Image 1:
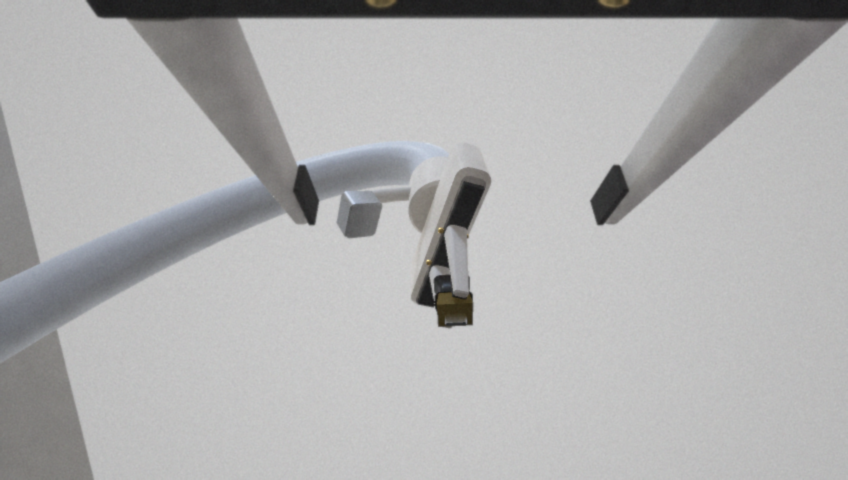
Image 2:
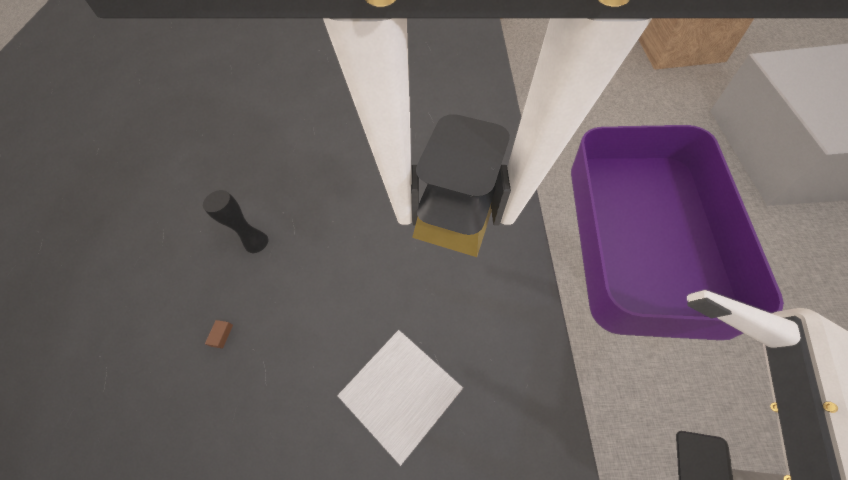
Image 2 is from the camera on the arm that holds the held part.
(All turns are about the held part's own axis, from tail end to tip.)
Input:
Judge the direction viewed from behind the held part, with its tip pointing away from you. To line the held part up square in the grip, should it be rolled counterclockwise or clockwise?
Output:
counterclockwise
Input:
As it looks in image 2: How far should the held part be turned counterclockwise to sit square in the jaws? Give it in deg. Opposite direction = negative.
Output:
20
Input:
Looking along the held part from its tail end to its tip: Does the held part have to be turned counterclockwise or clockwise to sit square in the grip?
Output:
counterclockwise
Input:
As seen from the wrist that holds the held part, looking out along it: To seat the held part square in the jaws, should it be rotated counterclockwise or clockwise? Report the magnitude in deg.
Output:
counterclockwise, 20°
